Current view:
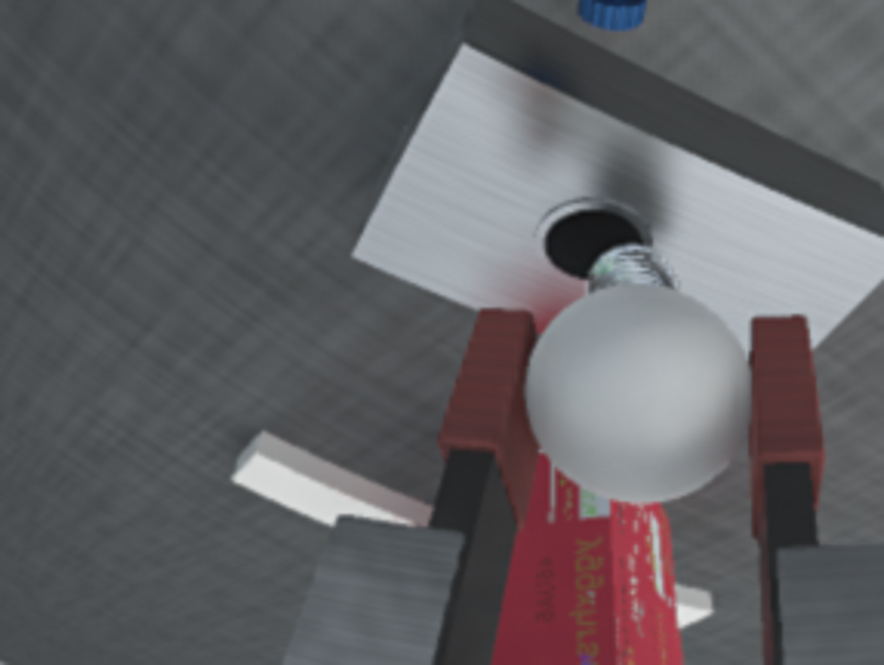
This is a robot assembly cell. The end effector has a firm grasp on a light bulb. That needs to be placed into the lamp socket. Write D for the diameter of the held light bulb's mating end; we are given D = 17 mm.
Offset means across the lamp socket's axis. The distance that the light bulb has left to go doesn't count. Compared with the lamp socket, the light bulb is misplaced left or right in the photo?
Right
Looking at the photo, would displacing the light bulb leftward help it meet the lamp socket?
Yes
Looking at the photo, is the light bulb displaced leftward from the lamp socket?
No
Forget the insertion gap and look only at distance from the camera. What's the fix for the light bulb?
Move it toward the camera.
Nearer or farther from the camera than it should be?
farther
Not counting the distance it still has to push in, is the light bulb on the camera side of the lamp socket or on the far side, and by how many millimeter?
On the far side, 4.0 mm.
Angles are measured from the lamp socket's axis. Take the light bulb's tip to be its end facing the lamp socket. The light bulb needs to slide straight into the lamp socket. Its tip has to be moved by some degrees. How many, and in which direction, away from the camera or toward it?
20 degrees, toward the camera.
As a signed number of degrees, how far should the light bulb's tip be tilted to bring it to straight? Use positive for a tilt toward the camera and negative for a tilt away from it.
+20°
